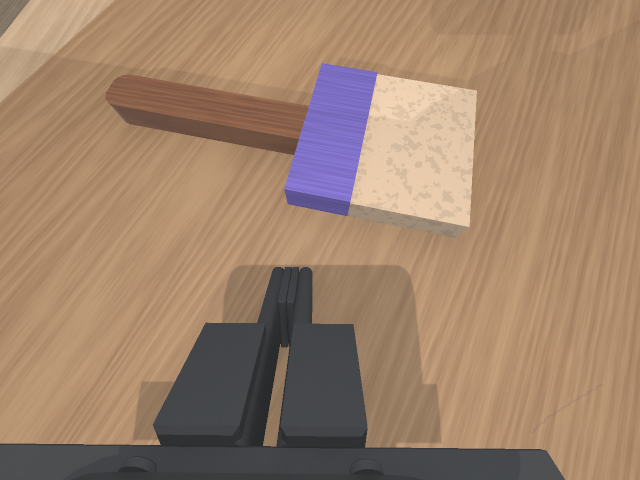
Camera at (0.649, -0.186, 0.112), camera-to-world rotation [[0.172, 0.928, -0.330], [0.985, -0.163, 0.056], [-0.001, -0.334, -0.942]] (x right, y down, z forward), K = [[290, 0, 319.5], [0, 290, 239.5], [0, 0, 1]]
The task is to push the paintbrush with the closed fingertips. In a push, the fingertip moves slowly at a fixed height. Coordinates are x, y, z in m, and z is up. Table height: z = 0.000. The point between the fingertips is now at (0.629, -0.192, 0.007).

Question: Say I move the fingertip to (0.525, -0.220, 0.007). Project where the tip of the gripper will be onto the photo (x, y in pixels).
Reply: (203, 83)

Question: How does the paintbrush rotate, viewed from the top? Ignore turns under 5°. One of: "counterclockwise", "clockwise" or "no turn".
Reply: clockwise
